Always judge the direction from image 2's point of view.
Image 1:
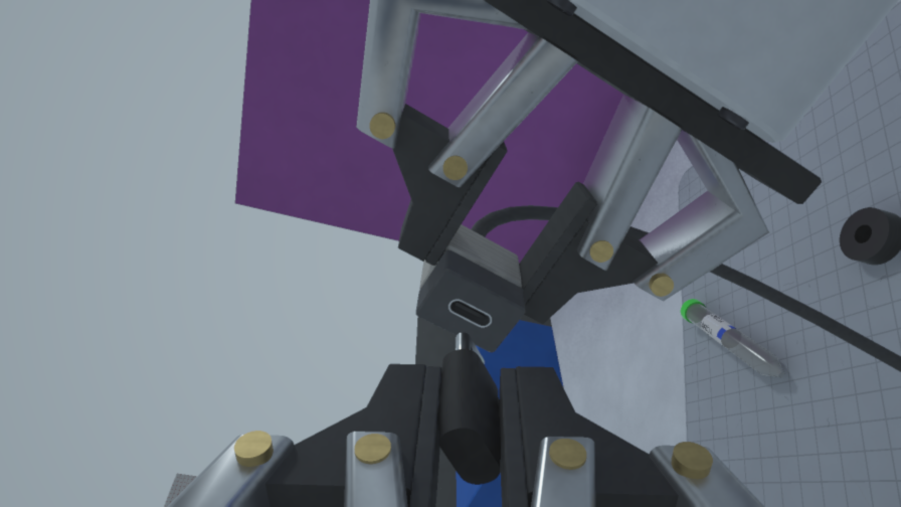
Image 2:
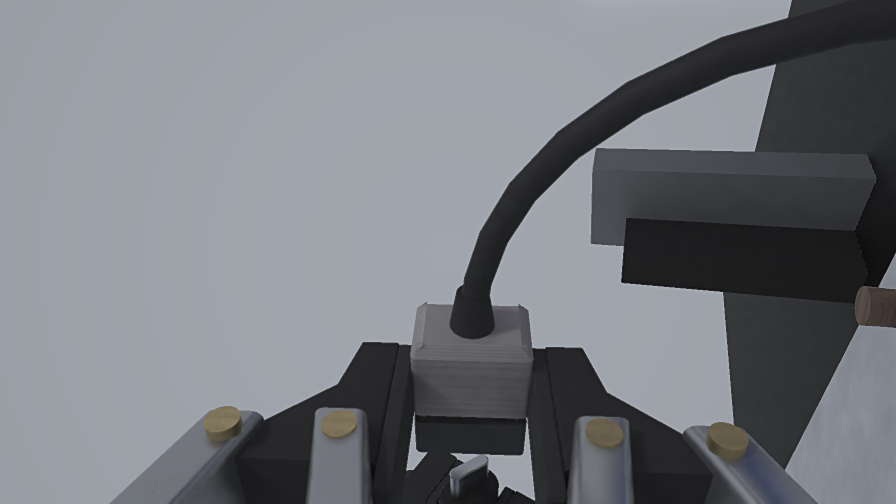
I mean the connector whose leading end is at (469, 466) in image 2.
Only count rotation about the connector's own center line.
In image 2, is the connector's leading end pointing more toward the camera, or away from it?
toward
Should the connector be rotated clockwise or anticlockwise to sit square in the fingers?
anticlockwise
